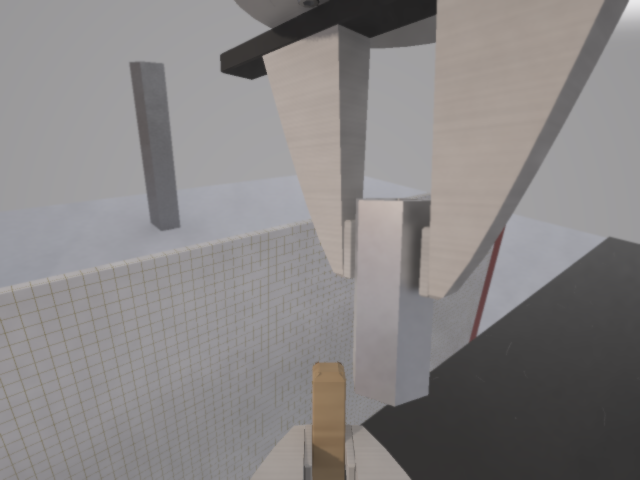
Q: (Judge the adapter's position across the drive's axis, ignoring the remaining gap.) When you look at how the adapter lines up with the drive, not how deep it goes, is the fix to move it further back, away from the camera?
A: Yes
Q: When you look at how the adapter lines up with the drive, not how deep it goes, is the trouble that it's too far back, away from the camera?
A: No
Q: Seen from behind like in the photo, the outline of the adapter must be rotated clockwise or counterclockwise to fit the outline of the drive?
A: clockwise
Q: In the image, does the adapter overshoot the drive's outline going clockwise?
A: No.
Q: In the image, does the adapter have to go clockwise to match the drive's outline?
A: Yes.
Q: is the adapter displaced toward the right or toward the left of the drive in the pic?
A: toward the right
